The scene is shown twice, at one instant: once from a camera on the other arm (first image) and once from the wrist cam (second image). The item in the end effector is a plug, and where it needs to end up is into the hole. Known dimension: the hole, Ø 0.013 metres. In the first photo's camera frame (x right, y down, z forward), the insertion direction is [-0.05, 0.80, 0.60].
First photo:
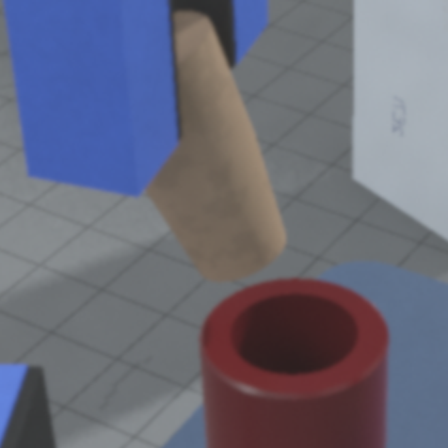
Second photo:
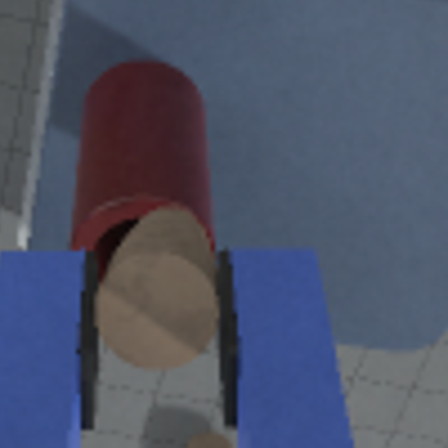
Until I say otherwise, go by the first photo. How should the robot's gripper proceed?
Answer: Tilt the plug's rear end 19 degrees to the right and 3 degrees toward the viewer, pivoting on its tip. Move the plug 5.0 mm to the right and 5.6 mm toward the viewer. Then guide it straight in.
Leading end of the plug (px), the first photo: (242, 252)
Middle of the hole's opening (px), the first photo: (294, 333)
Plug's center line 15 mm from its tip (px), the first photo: (184, 130)
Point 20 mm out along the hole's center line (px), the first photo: (290, 168)
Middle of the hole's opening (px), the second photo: (142, 259)
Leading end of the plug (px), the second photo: (169, 245)
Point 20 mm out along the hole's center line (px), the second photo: (141, 361)
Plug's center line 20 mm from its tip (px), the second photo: (159, 298)
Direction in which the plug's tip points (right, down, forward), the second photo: [0.05, -0.23, 0.97]
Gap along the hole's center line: 6.3 mm
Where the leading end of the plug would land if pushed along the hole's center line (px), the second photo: (168, 216)
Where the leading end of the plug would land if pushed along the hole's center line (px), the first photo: (244, 300)
